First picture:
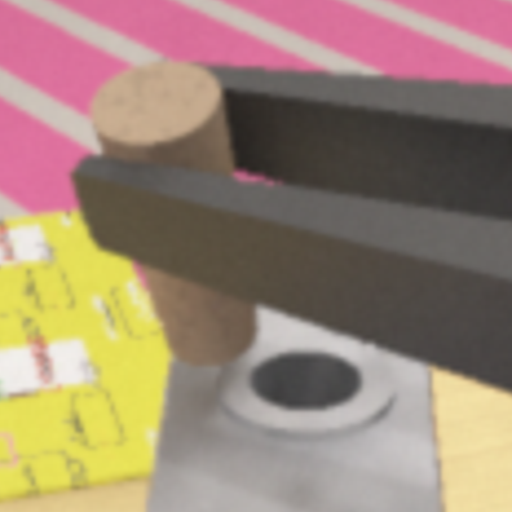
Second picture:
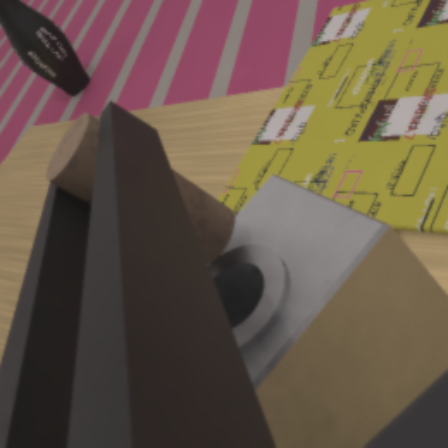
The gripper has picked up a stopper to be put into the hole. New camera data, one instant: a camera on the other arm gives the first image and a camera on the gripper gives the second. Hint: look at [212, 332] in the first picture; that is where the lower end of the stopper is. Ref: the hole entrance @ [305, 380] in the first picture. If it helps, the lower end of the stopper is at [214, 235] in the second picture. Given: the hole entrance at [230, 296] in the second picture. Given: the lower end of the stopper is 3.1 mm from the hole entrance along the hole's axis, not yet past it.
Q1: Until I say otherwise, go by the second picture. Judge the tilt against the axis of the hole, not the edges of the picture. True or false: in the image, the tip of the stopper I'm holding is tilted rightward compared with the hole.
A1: True
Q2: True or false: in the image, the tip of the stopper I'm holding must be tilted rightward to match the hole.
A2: False
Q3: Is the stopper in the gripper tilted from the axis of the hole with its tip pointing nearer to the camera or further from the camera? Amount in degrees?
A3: Nearer, 6°
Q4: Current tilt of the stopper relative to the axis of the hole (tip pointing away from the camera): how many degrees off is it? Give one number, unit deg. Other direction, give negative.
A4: -6
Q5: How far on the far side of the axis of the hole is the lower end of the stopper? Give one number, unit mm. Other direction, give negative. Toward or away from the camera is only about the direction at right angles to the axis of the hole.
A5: 15.9
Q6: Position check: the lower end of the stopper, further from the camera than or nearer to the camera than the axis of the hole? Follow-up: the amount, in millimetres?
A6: Further, 15.9 mm
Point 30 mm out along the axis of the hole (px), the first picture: [307, 199]
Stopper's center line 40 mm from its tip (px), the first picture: [159, 119]
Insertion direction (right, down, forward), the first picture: [-0.01, 0.75, 0.66]
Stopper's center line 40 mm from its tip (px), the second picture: [77, 152]
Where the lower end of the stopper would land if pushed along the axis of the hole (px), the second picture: [222, 244]
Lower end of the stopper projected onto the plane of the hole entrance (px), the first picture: [213, 349]
